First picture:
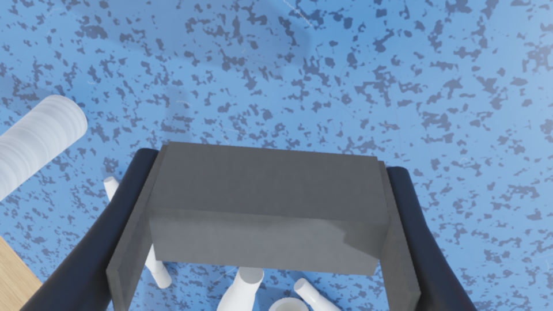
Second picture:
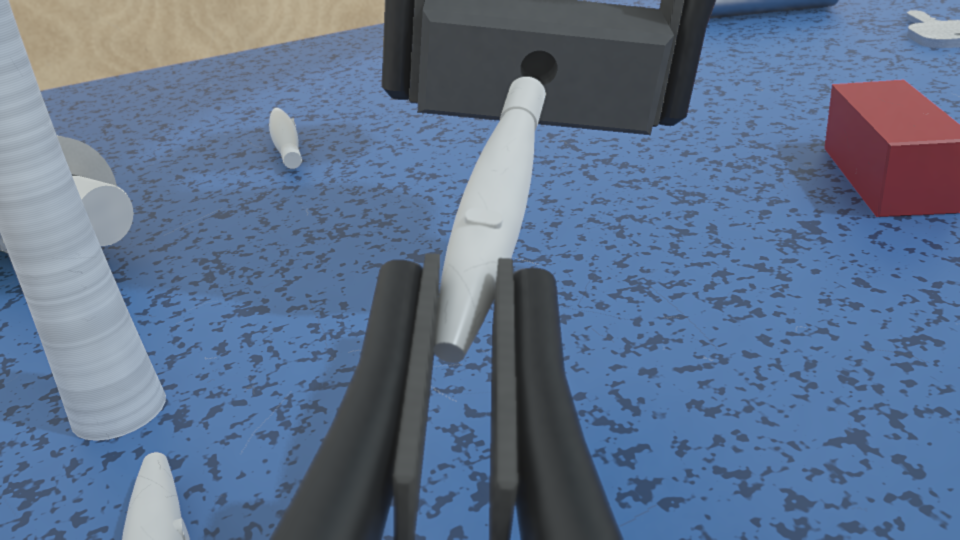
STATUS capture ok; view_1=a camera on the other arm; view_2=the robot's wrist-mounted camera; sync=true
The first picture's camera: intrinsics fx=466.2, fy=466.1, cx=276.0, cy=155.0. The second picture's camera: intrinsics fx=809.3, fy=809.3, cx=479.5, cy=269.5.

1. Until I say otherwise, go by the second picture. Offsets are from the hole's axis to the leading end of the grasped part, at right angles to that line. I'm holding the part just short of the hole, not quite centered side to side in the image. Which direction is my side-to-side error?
Leftward.
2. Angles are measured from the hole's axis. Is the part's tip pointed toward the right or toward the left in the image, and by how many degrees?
Toward the right, 12°
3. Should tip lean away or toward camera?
away
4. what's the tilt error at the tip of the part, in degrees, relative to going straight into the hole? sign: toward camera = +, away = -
+11°
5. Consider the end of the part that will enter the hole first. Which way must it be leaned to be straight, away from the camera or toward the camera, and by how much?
Away from the camera, 11°
